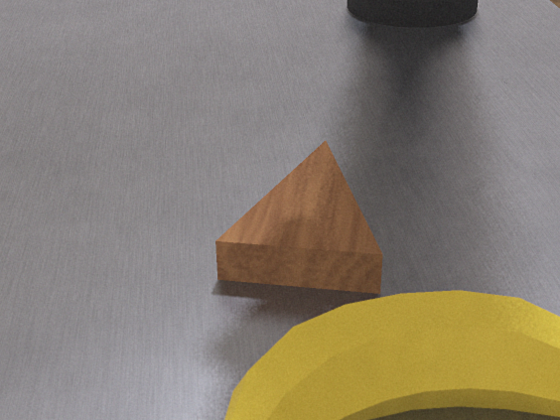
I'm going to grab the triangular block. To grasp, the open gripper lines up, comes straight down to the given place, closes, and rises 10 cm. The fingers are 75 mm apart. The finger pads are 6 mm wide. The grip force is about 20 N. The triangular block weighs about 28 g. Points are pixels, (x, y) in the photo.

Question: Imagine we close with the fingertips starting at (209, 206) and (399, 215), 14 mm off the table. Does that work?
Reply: Yes.
